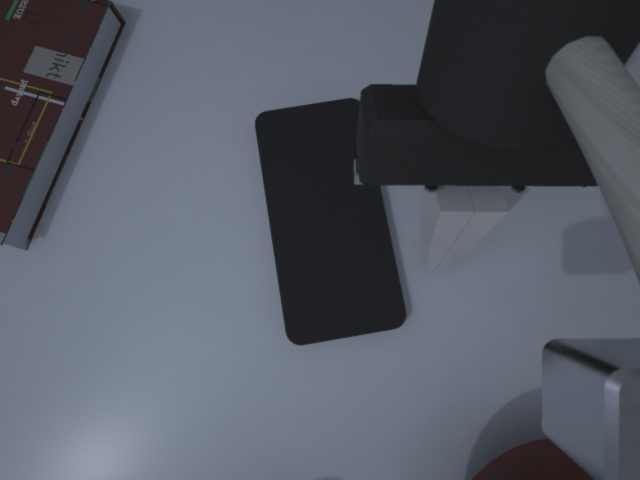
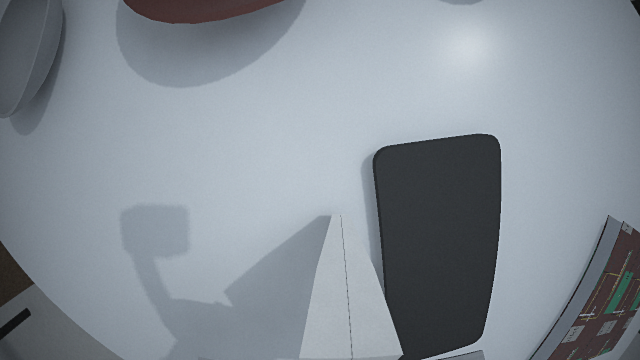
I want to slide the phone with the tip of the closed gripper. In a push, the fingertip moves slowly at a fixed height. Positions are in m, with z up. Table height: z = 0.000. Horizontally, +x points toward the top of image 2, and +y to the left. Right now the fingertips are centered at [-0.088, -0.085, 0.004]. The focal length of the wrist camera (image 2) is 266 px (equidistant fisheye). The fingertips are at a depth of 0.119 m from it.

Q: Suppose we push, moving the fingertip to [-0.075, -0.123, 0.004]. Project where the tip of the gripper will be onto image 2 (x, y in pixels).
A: [421, 195]

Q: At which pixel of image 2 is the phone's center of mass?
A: [443, 268]

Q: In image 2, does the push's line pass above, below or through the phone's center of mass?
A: Above it

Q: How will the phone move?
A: It slides, and turns clockwise by about 15° (seen from above).

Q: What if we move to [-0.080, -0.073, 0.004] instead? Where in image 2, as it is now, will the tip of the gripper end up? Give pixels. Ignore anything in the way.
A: [312, 206]

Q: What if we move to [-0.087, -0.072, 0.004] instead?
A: [309, 221]
